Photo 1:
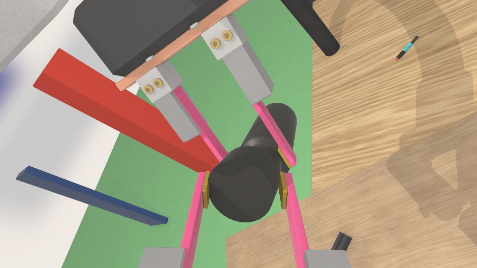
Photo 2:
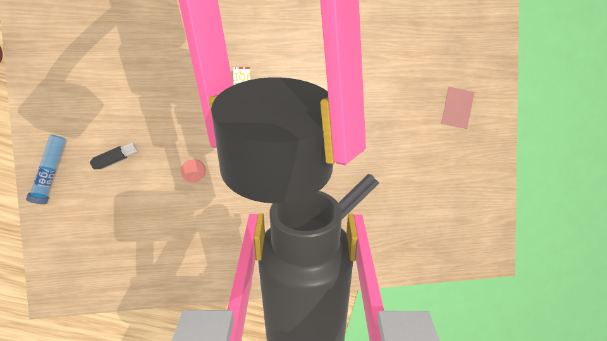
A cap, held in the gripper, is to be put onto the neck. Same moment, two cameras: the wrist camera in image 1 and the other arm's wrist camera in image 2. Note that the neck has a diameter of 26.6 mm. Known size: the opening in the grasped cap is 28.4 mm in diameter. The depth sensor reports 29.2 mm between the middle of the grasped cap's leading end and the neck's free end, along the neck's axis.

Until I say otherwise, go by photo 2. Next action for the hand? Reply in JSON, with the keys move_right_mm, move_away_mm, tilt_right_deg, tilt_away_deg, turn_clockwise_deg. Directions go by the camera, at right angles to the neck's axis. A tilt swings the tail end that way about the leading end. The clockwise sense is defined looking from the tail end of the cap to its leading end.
{"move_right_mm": 9.0, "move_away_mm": 13.0, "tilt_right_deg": -2, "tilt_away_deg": 5, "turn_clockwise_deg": 0}
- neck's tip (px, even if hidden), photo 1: (258, 174)
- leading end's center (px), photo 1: (250, 174)
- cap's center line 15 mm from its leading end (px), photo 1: (241, 187)
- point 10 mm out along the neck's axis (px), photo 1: (255, 182)
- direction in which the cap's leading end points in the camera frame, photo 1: [0.31, -0.29, 0.90]
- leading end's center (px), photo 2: (276, 164)
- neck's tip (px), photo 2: (305, 210)
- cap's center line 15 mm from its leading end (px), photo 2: (276, 120)
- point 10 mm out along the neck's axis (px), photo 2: (305, 188)
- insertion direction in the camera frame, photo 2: [0.00, 0.82, 0.57]
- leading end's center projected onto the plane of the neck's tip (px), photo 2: (280, 236)
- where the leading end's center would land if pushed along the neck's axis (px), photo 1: (259, 152)

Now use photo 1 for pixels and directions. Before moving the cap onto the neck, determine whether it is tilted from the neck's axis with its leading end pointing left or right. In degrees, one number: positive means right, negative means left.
5

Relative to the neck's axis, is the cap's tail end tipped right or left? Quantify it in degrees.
left, 5°
